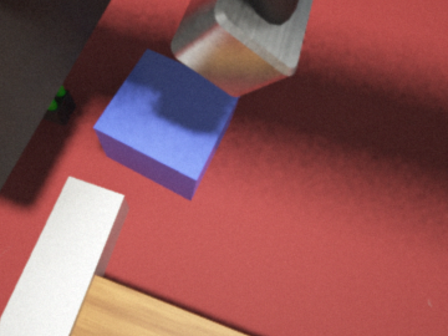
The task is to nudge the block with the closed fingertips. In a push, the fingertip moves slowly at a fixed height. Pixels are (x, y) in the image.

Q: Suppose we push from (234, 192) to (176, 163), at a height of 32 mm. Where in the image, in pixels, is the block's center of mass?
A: (169, 125)

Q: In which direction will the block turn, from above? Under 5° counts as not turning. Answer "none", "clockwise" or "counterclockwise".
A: clockwise
